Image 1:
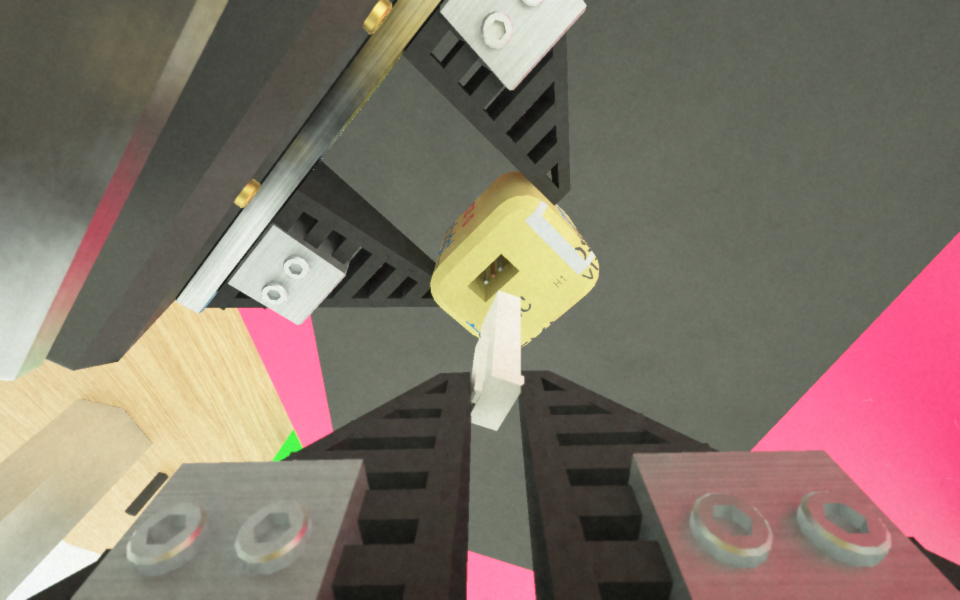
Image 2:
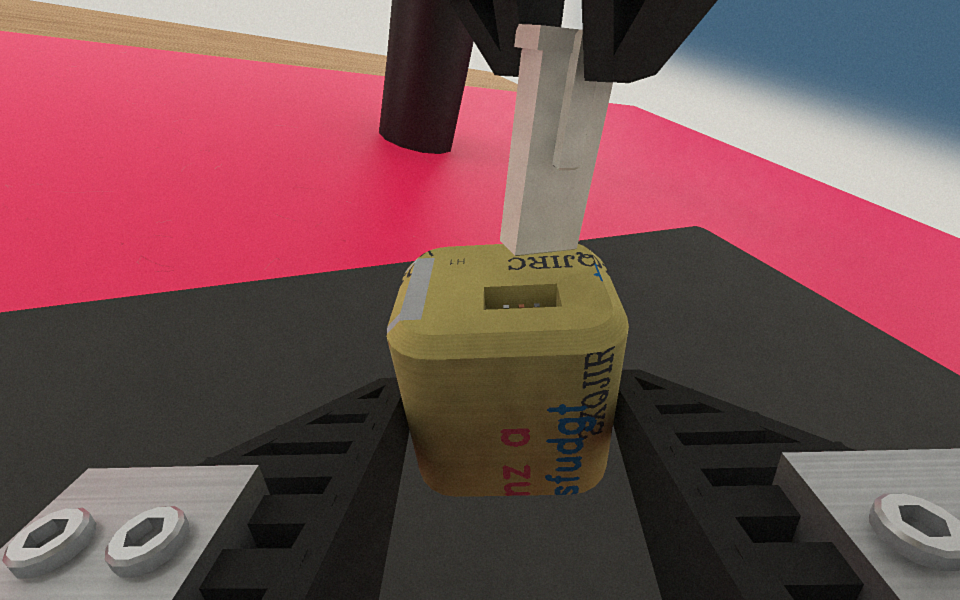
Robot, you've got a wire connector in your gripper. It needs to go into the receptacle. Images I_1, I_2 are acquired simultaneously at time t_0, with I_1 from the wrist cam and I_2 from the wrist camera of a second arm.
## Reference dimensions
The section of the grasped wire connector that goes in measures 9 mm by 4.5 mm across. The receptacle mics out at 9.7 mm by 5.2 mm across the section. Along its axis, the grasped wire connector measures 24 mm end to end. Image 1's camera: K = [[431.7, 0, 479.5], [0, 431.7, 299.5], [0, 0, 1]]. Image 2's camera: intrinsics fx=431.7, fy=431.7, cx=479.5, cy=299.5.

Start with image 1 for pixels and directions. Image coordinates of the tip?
[500, 311]
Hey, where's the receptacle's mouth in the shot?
[493, 278]
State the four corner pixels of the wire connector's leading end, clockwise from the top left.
[498, 289], [520, 297], [502, 331], [481, 324]
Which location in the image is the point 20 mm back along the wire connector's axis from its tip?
[495, 384]
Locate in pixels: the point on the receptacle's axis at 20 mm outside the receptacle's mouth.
[495, 327]
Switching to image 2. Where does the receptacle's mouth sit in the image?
[521, 296]
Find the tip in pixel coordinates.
[537, 246]
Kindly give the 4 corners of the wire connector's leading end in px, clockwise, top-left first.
[499, 242], [558, 236], [576, 250], [514, 257]
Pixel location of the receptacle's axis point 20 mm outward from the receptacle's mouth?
[518, 134]
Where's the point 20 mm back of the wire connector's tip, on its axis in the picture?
[566, 74]
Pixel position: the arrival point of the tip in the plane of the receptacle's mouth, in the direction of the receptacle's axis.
[537, 277]
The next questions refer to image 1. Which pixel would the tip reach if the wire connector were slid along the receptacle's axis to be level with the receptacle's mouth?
[500, 300]
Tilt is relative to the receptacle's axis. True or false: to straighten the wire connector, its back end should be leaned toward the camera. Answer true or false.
true
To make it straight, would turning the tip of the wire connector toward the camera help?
No
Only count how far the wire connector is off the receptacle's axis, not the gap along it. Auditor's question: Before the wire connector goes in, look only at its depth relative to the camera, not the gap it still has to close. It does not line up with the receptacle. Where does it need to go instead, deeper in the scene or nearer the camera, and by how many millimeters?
Nearer the camera, 5.0 mm
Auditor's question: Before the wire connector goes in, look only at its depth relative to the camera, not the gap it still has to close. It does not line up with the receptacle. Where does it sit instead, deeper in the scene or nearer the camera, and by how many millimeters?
Deeper in the scene, 5.0 mm
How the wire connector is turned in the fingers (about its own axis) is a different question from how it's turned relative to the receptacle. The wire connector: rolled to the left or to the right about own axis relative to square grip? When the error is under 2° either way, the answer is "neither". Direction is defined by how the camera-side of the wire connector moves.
Right
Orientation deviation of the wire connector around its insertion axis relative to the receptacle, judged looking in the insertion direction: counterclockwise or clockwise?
counterclockwise
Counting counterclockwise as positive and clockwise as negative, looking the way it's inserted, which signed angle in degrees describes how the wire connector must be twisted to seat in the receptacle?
-23°
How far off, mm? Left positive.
-1.1 mm
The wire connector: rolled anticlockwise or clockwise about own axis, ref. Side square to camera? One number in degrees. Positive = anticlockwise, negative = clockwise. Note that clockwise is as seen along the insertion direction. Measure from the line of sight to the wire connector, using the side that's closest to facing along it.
-19
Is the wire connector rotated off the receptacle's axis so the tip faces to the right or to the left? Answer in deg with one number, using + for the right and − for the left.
4
